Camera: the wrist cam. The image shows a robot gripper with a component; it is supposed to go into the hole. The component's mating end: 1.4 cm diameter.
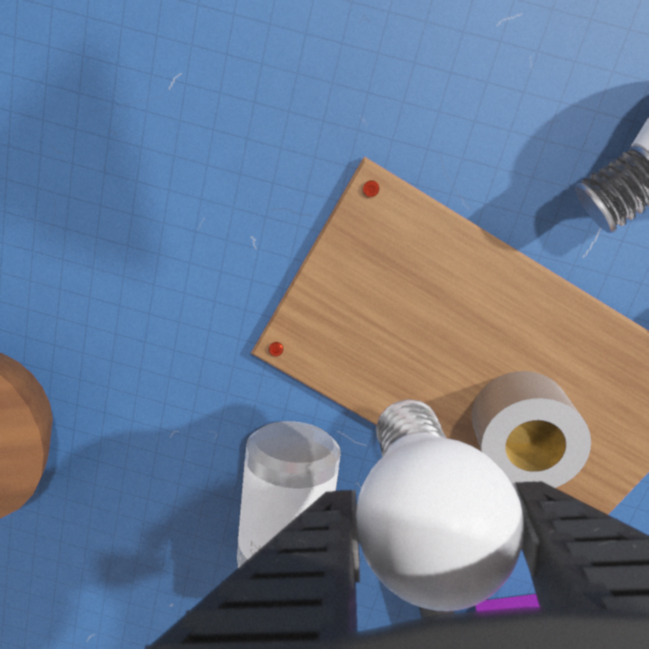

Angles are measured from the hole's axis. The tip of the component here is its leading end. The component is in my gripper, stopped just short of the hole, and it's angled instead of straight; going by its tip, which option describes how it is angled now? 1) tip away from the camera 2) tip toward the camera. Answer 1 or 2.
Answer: 2

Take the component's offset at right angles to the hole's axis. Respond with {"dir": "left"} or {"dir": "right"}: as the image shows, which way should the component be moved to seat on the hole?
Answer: {"dir": "right"}

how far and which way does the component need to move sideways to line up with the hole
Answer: 26.8 mm right

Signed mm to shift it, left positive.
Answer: -26.8 mm

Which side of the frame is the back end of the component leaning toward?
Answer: Right

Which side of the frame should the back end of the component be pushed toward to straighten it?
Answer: Left

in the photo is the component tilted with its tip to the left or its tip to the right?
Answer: left

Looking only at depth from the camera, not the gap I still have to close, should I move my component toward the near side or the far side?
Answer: Toward the far side.

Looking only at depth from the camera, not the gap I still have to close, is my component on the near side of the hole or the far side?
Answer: It's on the near side.

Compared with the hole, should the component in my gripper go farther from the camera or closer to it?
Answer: It should go farther from the camera.
